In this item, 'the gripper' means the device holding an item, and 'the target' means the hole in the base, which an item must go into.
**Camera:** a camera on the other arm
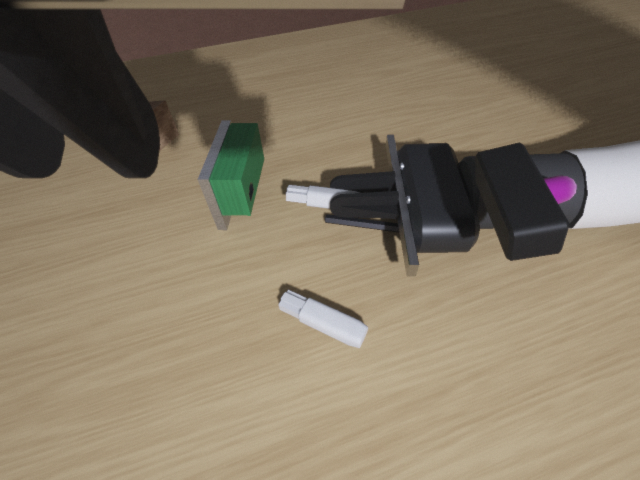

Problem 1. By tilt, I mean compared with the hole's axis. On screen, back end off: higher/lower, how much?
Lower, 6°
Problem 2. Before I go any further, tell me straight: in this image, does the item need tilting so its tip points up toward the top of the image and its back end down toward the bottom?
No
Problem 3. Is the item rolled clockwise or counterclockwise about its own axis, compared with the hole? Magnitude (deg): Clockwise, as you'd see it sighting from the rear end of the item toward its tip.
Can't tell exactly from this view: probably between 31° clockwise and 1° clockwise. I'd look again from closer, or from another side.
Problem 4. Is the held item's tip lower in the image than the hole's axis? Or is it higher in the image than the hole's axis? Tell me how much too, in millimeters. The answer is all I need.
Lower, 0.6 mm
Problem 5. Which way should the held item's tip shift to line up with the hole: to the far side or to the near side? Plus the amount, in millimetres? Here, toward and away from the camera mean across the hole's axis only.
Unclear from this view: somewhere between 5.0 mm to the near side and 8.0 mm to the far side. I'd look again from closer, or from another side.
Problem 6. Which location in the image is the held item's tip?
(287, 193)
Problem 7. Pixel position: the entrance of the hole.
(251, 191)
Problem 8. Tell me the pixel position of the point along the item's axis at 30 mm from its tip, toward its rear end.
(328, 198)
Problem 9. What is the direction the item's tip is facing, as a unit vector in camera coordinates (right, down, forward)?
[-0.99, -0.13, 0.08]
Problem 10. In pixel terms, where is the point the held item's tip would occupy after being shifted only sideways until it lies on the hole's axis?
(287, 192)
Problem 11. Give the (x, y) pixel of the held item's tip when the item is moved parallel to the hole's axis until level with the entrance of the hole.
(252, 192)
